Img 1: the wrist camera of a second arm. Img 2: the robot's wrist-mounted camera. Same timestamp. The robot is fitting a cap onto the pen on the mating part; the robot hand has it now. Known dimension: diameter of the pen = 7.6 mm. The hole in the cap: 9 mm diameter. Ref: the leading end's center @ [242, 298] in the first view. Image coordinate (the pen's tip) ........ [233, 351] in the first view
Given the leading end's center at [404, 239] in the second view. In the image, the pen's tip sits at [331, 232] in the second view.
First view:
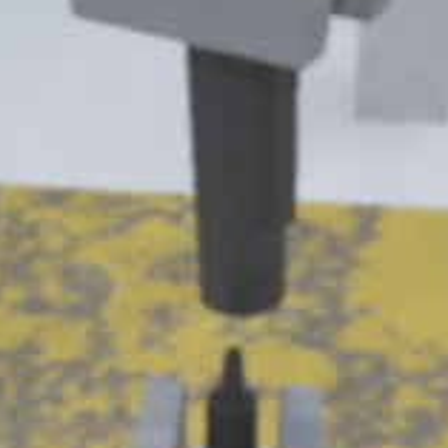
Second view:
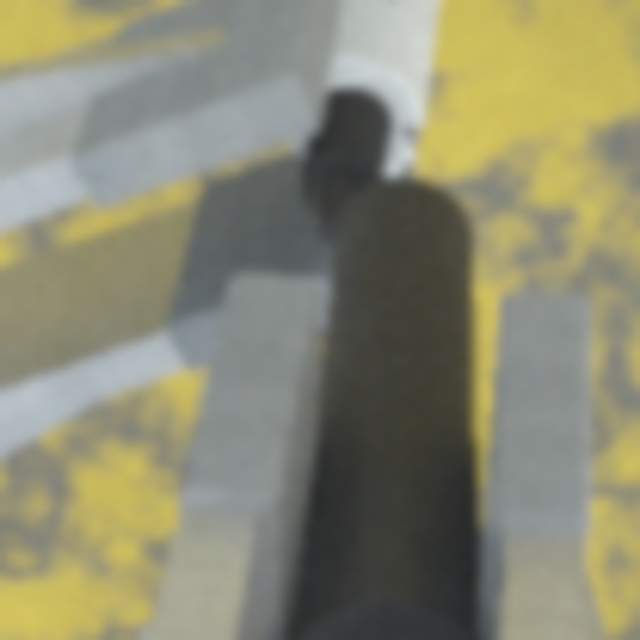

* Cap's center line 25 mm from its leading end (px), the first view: [237, 90]
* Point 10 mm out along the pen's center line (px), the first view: [235, 280]
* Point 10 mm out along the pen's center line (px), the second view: [319, 298]
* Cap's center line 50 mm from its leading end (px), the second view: [387, 616]
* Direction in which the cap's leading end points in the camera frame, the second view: [0.04, -0.58, 0.82]
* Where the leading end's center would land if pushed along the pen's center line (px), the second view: [407, 215]
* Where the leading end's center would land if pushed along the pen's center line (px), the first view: [241, 323]
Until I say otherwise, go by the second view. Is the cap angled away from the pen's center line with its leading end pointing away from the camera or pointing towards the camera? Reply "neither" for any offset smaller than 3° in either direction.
Away
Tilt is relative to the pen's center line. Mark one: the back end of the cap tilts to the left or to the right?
right
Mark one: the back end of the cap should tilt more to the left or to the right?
left
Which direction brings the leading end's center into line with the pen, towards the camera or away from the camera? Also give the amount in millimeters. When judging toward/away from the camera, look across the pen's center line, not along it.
Away, 2.7 mm
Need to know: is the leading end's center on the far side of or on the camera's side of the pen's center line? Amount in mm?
Camera's side, 2.7 mm
